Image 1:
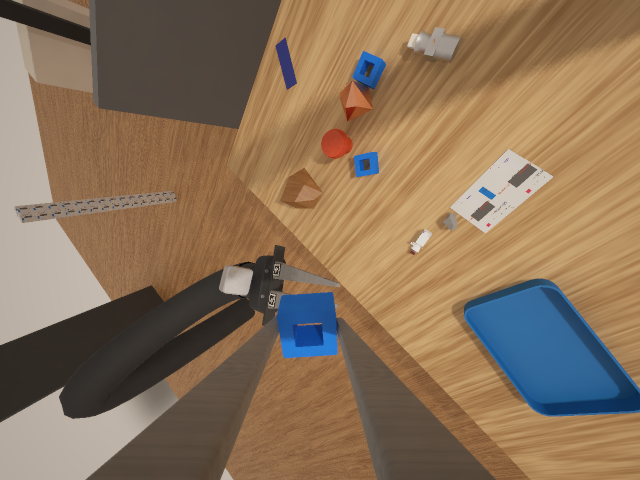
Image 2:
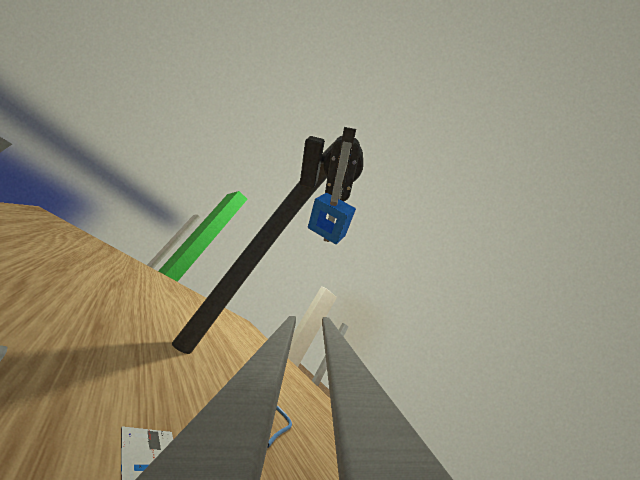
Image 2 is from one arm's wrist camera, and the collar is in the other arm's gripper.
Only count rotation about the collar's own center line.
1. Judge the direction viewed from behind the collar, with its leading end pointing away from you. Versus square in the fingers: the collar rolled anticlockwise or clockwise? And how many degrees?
7° anticlockwise
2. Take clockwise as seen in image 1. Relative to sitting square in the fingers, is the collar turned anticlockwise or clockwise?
anticlockwise
